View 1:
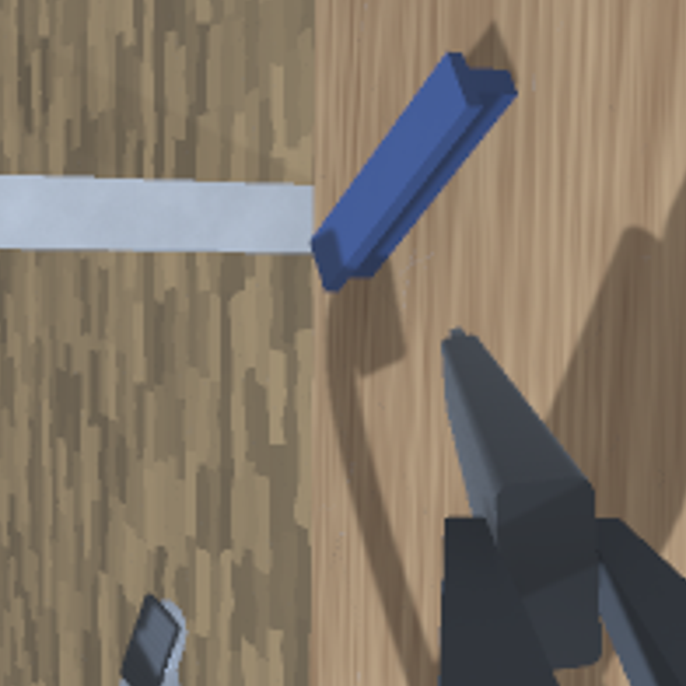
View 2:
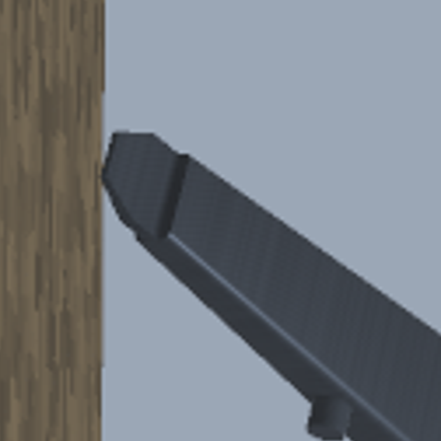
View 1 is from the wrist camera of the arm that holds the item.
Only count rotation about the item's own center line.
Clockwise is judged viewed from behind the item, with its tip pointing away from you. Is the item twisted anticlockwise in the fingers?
Yes

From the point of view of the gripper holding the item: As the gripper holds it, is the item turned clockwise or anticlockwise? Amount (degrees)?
Anticlockwise, 6.6°

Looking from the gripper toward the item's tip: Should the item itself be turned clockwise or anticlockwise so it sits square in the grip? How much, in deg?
Clockwise, 6.6°
